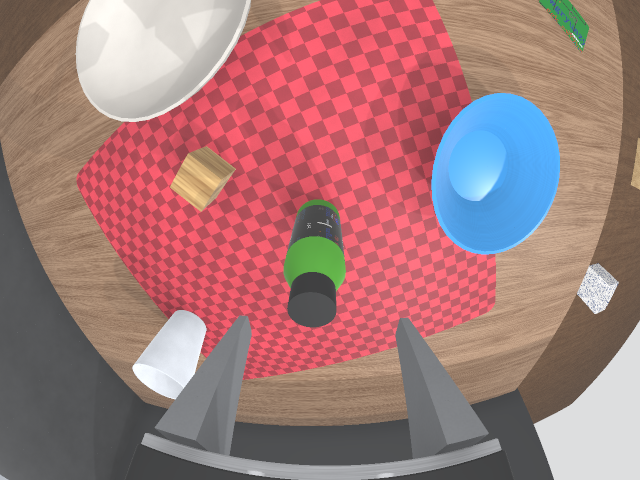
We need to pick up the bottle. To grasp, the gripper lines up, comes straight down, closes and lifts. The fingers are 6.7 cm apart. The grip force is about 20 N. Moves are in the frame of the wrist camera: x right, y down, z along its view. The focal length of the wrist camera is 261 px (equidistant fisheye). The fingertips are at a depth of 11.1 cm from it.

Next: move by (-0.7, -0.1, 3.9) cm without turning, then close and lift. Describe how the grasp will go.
It's held firmly, and lifts cleanly.

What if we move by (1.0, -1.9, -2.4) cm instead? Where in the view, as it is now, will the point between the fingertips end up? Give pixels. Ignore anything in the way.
(354, 298)

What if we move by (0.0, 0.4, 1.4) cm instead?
(323, 325)
